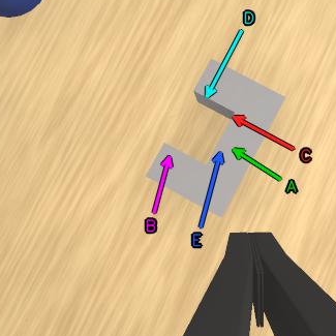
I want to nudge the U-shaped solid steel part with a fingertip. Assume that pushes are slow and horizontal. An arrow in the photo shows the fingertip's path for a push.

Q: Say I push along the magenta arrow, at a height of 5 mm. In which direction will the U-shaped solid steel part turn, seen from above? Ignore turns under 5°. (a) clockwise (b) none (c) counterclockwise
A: a
